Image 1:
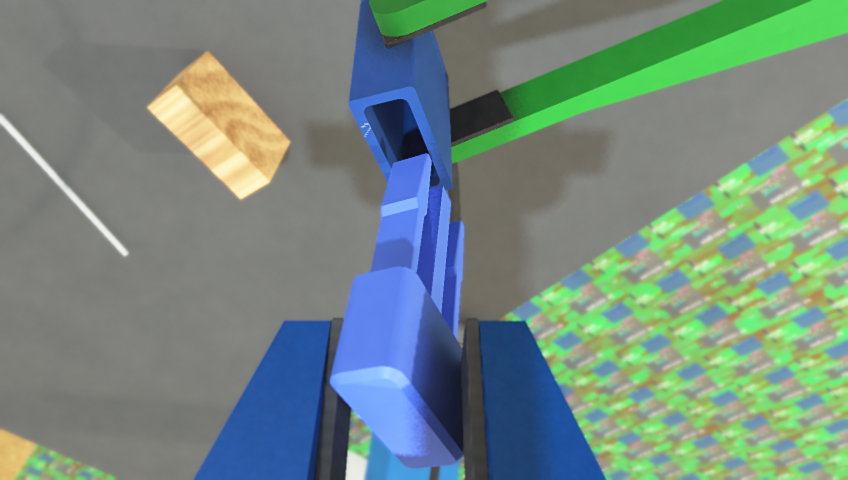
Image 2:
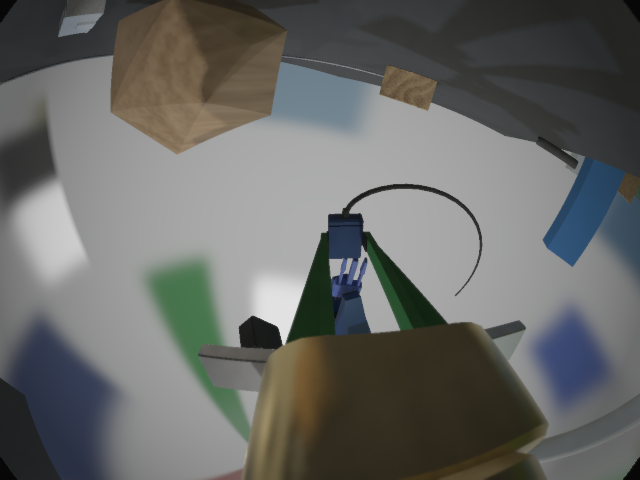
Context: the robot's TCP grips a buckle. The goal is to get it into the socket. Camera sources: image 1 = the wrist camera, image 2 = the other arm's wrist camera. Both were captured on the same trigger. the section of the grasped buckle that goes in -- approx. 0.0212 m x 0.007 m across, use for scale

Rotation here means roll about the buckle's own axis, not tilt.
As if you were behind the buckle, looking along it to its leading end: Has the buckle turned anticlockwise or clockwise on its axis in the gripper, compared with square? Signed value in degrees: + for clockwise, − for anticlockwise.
-22.7
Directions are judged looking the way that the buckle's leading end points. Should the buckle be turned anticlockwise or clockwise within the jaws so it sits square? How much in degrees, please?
clockwise, 22.7°
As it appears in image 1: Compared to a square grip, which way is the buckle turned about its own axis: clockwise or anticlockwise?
anticlockwise
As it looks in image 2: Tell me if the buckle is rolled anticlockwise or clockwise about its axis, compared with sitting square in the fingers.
clockwise
